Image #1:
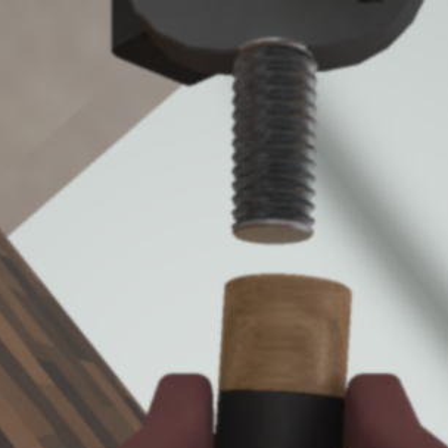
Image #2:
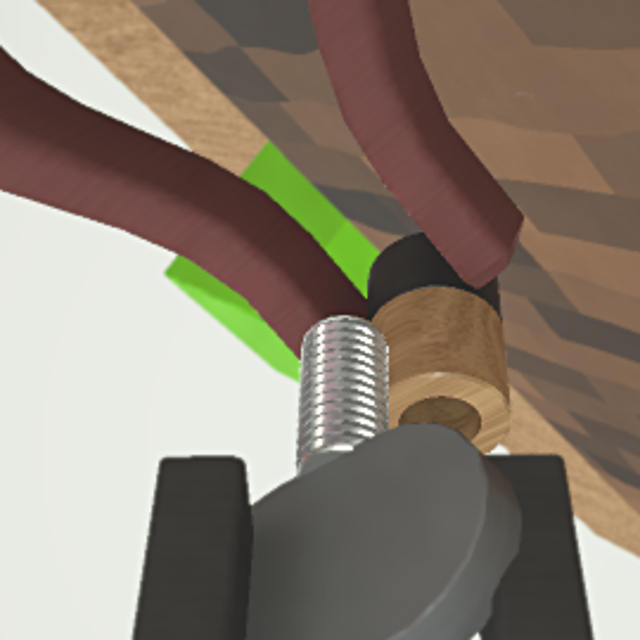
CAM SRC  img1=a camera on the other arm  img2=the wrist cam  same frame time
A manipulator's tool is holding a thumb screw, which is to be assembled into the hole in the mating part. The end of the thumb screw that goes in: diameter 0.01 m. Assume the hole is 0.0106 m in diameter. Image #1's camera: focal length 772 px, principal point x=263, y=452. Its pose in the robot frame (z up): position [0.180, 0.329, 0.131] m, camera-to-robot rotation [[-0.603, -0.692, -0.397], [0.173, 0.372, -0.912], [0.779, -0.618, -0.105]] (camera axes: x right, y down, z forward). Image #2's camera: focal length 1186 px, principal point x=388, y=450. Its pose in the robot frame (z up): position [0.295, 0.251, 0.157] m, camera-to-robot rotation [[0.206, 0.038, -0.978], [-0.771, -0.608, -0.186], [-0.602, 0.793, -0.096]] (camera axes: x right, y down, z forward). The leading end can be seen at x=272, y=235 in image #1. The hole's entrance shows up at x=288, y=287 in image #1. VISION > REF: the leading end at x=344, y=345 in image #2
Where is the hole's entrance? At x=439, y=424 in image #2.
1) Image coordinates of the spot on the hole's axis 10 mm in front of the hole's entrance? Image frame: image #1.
x=292, y=217
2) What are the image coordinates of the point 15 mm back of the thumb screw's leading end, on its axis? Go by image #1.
x=274, y=105
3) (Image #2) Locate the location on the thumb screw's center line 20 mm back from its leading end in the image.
x=343, y=475
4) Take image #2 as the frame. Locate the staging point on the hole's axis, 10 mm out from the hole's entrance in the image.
x=442, y=487
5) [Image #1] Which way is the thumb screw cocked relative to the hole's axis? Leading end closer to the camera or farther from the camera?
Farther
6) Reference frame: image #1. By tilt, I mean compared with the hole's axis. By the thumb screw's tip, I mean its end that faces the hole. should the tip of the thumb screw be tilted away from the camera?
no
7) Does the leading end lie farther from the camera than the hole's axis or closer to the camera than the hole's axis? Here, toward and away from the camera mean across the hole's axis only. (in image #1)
Closer
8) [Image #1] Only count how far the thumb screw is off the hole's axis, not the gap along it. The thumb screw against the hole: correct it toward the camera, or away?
away
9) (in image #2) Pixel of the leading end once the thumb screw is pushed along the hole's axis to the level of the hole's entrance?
x=344, y=334
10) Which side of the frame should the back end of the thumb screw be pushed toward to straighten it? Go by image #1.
Right
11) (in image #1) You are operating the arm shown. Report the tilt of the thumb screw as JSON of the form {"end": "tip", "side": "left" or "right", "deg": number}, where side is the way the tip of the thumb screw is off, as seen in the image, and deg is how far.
{"end": "tip", "side": "right", "deg": 3.0}
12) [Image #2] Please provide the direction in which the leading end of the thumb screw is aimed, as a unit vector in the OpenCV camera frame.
[-0.02, -0.73, 0.69]
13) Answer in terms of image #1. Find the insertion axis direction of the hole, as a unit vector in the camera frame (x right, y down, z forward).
[-0.06, 1.00, 0.00]
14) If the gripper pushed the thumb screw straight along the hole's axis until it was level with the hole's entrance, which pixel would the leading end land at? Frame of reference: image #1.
x=272, y=251
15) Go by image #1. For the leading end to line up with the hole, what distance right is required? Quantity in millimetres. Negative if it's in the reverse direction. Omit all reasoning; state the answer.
2.4
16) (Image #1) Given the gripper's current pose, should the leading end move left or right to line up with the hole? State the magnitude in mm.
2.4 mm right
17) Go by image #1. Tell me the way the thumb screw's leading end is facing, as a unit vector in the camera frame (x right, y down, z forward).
[-0.01, 1.00, 0.05]
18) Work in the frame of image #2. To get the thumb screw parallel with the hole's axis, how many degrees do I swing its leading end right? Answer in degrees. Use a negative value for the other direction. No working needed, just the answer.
0.6
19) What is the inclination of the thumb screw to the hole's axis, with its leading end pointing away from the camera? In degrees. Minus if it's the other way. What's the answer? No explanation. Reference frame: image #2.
3.8
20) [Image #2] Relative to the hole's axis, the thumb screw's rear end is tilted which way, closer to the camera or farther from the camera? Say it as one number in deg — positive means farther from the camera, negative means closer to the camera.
-3.8
